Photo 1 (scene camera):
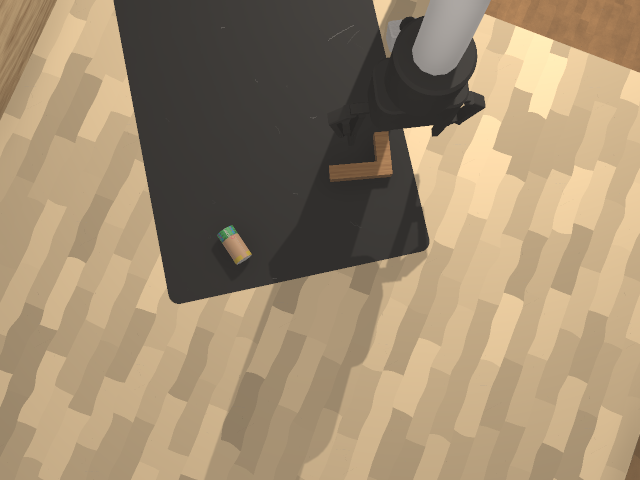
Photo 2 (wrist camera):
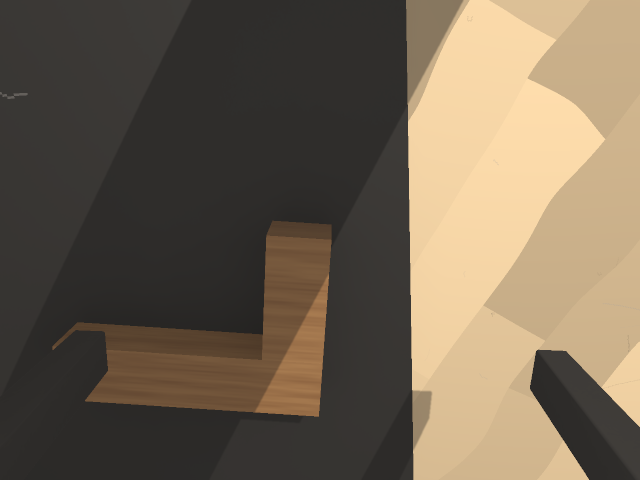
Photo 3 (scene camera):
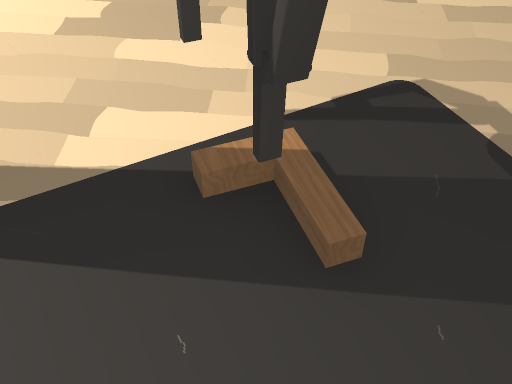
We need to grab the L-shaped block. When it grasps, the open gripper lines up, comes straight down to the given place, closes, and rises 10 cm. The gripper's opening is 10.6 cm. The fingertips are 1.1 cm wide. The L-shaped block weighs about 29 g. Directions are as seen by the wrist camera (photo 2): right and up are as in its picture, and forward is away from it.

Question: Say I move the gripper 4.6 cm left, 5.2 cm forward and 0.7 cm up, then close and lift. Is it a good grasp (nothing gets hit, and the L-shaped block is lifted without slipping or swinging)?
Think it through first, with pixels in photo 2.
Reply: Open fingertips: (33, 300) and (338, 313)
Their height above the table: 0.5 cm
Way in: clear.
The fingers overlap it by 1.4 cm from their tips.
Width at the pads: 2.0 cm
Once gripped, the pads press on it about 5° from head-on.
Weight: about 29 g
Center of mass: (226, 343), 2.7 cm horizontally from the middle of where it's gripped
The pads can hold that.
Answer: Yes
